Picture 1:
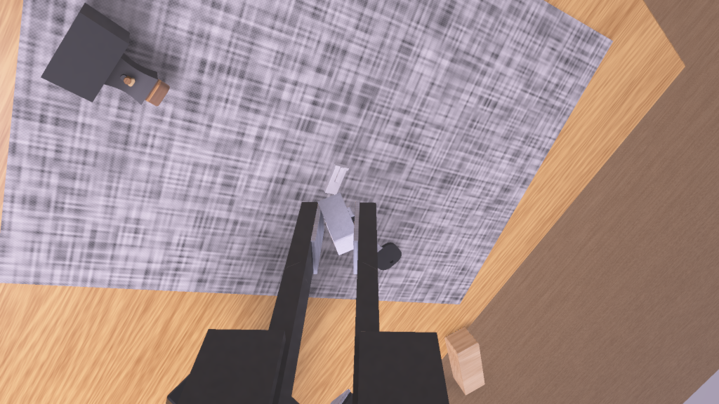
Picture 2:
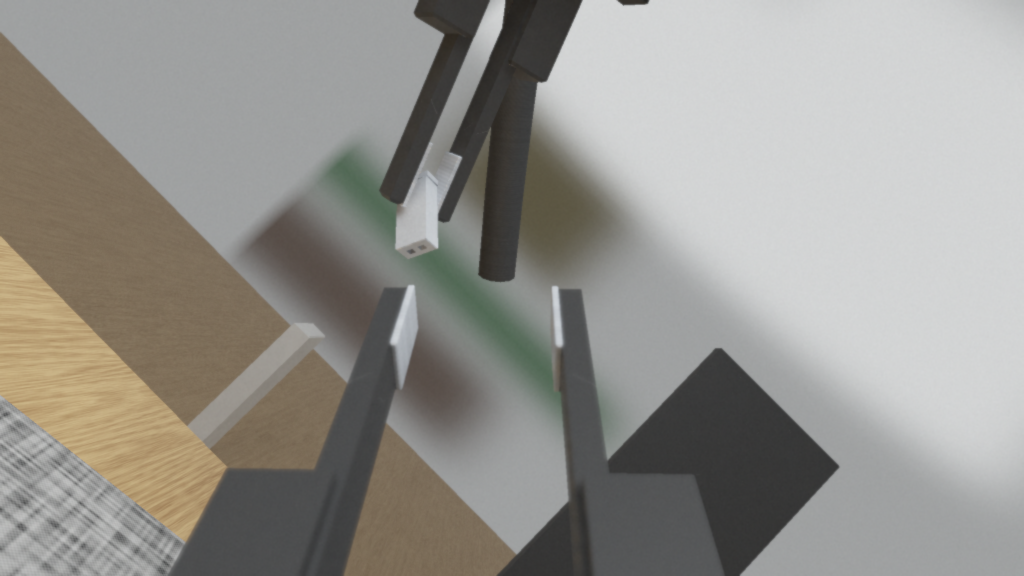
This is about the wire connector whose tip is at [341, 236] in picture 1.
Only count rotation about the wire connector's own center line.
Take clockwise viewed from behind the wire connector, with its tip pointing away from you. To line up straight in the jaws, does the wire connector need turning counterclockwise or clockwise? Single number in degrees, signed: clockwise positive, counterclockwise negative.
24

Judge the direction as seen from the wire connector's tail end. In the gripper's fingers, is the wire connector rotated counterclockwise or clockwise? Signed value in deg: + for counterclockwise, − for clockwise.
24

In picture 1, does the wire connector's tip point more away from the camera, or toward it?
Away
